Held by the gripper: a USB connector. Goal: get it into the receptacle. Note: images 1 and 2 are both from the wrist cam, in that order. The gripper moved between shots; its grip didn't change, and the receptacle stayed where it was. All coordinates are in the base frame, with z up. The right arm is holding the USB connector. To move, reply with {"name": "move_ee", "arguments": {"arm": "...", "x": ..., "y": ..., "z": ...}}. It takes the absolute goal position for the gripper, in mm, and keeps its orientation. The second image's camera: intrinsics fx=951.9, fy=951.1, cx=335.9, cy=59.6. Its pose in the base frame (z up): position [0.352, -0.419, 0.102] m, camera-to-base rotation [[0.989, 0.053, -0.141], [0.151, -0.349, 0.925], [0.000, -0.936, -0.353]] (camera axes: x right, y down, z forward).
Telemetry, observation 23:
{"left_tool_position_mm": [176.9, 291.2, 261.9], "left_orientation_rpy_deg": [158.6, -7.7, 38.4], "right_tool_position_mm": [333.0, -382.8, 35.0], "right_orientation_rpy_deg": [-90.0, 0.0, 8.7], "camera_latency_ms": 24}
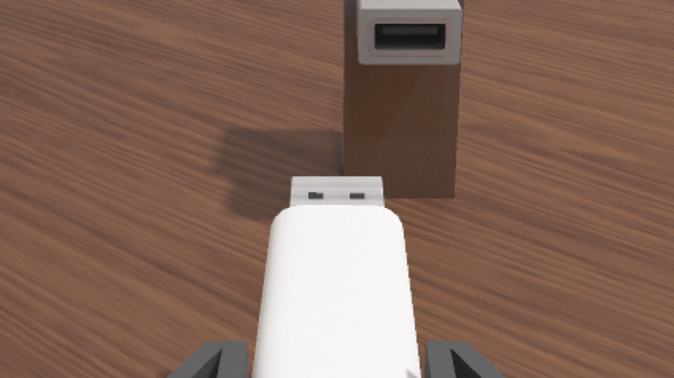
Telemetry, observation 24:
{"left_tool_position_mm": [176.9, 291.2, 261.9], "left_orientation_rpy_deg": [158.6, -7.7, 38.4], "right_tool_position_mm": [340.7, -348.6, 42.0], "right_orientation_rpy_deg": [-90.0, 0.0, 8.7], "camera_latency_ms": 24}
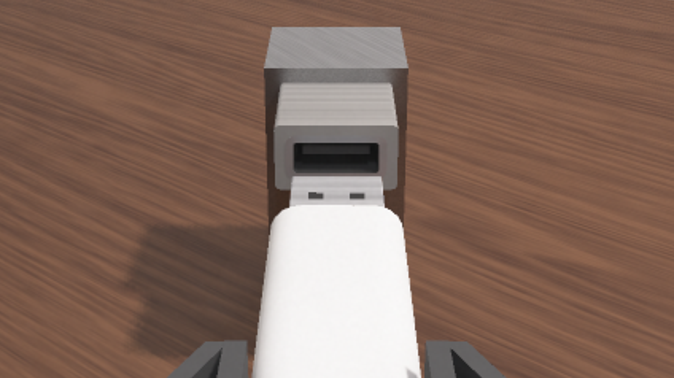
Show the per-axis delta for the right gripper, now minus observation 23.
[7.7, 34.2, 7.0]
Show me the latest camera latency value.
24 ms
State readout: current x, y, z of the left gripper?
[176.9, 291.2, 261.9]
